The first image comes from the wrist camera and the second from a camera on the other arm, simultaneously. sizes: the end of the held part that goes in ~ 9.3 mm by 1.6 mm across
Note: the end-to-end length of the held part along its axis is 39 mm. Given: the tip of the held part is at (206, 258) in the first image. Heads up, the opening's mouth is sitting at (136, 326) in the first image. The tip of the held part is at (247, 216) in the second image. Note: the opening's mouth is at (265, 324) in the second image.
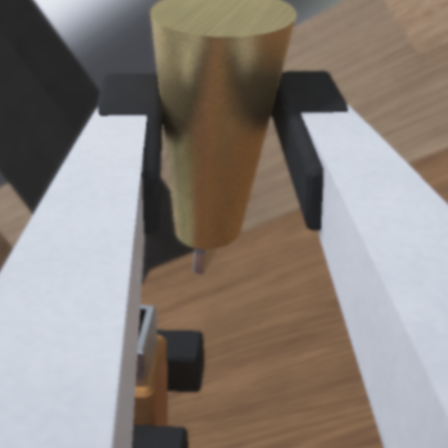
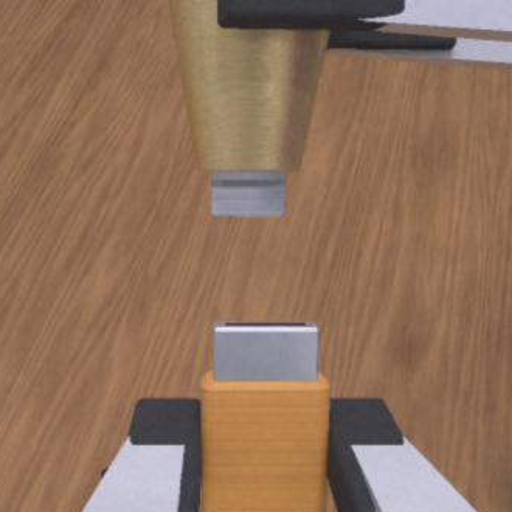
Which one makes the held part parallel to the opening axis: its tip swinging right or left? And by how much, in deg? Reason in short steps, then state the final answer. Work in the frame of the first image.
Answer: Tip at (206, 258)
30 mm back along its center line: (219, 73)
If it were straight, that would be at (205, 71)
The difference has a component of 13.9 px right
At about 7.13 px/mm, that's 13.9 / 7.13 = 1.9 mm
Its rear end leans asin(1.9 / 30) = 4° that way, so its tip points left
So: Right, 4°

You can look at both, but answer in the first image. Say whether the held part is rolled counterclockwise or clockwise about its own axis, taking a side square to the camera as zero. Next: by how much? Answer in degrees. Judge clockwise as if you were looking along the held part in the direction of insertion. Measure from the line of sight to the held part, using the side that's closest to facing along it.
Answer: Clockwise, 14°

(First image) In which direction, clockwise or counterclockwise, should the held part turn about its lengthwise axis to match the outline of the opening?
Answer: Counterclockwise

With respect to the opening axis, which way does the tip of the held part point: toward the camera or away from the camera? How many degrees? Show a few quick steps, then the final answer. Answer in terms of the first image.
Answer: If it were straight, the held part would be seen about 59° from end-on
It's seen about 58° from end-on
Its rear end leans 59 - 58 = 1° toward the camera, so its tip points away from the camera
So: Away, 1°

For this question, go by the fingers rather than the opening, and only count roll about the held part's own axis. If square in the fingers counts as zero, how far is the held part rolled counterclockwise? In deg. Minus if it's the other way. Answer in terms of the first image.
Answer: -18
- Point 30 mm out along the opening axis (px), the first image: (129, 150)
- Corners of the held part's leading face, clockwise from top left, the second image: (212, 215), (214, 215), (283, 216), (282, 216)
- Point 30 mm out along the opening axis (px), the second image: (269, 51)
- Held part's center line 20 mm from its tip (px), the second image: (250, 47)
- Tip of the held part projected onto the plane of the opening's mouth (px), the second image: (246, 308)
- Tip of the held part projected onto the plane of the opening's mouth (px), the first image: (206, 323)
